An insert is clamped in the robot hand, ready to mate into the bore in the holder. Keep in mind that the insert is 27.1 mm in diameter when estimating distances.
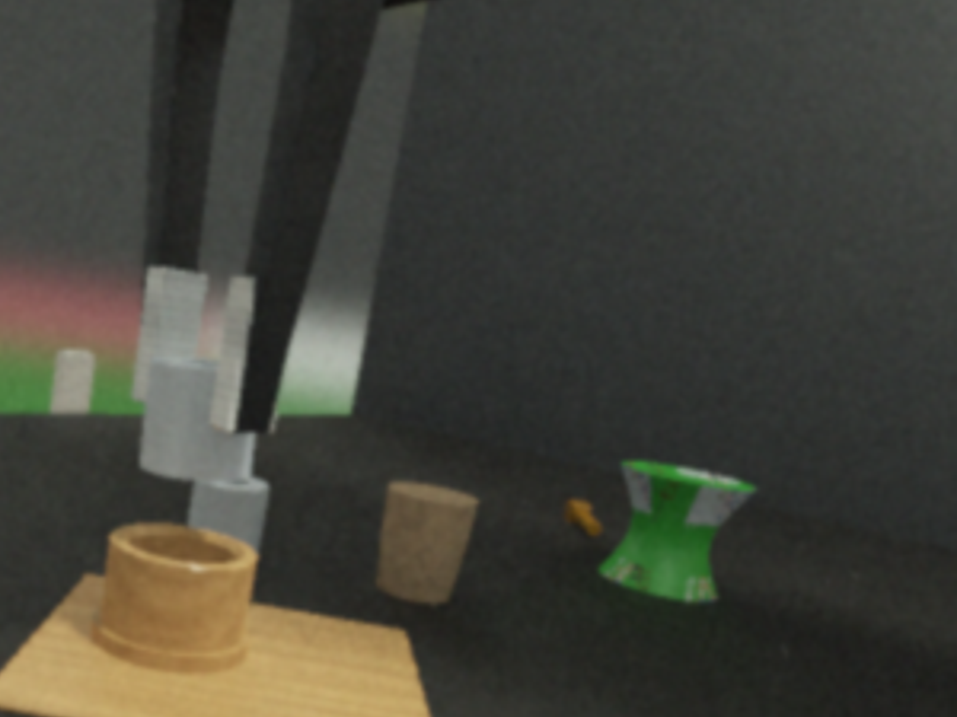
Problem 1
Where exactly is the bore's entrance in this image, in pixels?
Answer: (184, 544)
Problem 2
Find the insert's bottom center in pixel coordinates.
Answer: (195, 469)
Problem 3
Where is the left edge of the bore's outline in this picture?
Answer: (129, 536)
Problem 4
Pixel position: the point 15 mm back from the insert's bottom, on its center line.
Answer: (201, 408)
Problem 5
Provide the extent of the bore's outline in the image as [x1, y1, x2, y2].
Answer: [128, 528, 238, 561]
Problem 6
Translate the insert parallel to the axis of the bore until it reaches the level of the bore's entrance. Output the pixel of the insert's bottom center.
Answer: (184, 544)
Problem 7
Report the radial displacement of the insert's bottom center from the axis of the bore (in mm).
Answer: 0.0
